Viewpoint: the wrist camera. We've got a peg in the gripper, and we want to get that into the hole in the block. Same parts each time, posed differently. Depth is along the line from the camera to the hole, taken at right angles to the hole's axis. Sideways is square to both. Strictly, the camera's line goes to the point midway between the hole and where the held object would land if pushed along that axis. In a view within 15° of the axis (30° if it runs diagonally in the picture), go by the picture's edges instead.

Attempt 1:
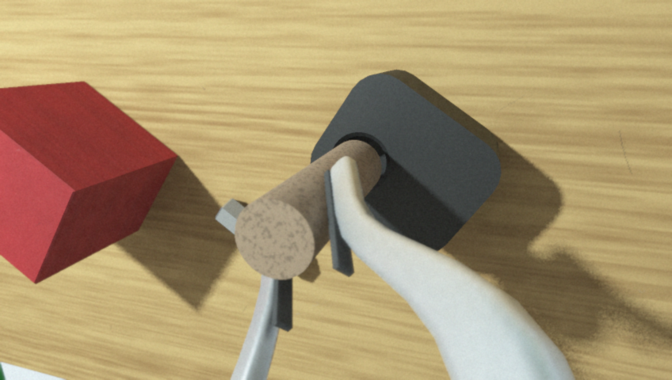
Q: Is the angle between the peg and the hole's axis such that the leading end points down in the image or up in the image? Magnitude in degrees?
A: 0°
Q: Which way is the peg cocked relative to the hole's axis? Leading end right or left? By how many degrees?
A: 0°
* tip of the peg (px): [355, 166]
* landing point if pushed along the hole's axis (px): [359, 162]

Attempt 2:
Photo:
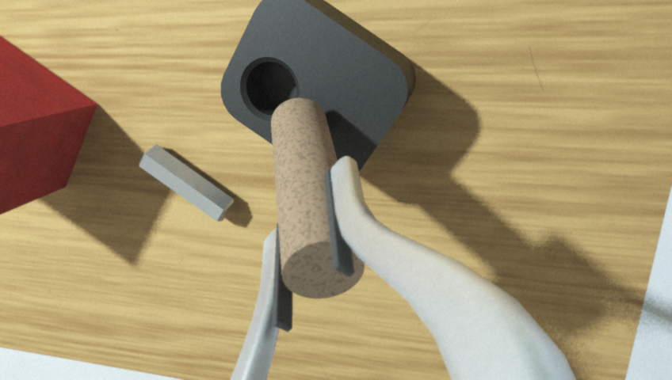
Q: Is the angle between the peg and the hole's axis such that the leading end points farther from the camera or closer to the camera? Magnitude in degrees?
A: 13° farther
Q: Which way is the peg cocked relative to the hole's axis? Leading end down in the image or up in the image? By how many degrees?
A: 26° up
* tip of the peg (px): [298, 123]
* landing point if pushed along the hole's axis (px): [305, 118]

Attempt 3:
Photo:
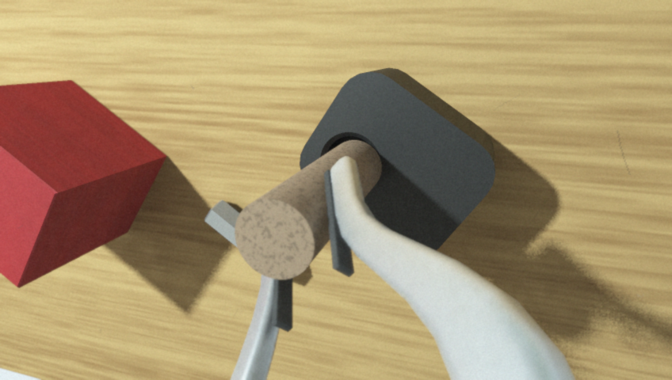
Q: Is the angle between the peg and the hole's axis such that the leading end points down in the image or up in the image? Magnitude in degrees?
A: 0°
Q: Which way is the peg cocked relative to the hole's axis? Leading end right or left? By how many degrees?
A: 0°
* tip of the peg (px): [355, 166]
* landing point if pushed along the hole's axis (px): [355, 166]
